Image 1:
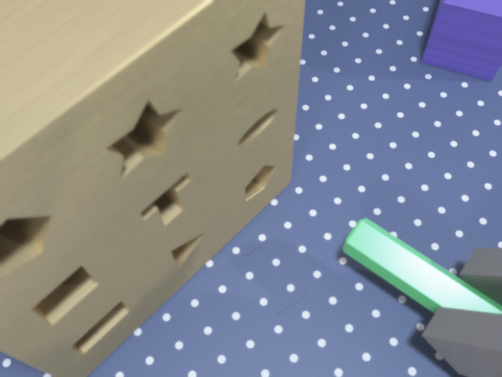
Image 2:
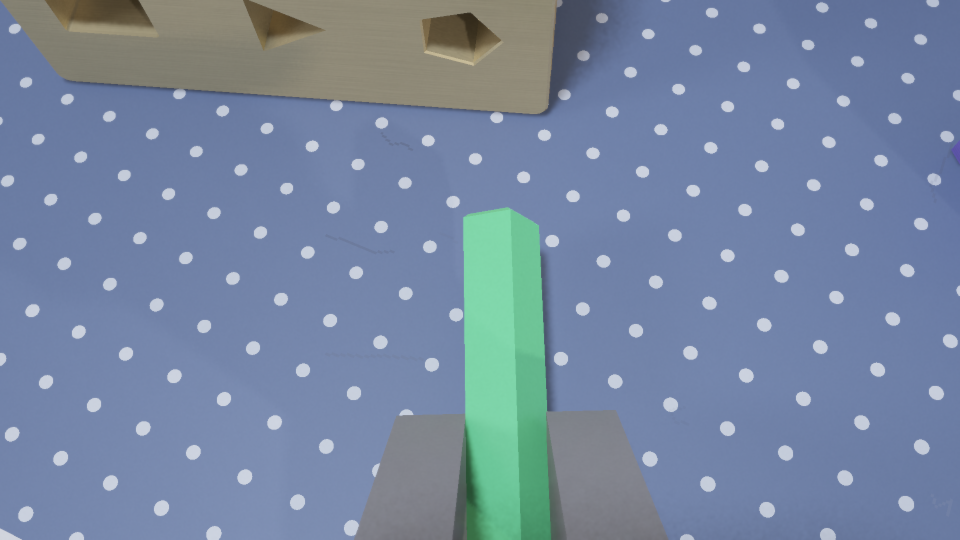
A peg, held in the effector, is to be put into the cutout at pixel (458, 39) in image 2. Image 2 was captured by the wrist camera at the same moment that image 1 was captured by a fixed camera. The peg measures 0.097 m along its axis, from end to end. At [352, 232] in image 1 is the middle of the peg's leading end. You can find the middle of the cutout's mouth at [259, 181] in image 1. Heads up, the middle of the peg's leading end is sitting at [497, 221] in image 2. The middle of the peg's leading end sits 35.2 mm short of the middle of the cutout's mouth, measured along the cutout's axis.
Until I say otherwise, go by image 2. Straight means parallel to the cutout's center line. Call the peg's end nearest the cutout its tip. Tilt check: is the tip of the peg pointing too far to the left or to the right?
left

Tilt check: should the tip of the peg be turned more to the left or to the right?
right

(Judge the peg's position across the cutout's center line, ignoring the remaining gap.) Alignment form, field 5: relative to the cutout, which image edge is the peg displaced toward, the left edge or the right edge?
Right edge

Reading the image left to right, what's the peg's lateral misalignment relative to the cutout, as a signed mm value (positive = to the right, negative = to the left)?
+11.7 mm

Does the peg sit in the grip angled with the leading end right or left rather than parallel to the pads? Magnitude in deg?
0.0°

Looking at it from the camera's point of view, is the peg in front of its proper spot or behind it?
behind

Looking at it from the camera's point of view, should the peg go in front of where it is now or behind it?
front
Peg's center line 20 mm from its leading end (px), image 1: [401, 264]
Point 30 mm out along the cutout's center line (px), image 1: [323, 235]
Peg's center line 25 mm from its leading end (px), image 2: [500, 348]
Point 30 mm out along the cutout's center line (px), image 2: [440, 173]
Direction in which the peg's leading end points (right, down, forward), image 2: [-0.02, -0.92, 0.38]
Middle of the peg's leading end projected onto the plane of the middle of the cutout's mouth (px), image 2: [514, 66]
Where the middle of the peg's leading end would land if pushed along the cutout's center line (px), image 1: [280, 173]

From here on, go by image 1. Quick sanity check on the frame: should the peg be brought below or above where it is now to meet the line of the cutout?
Below
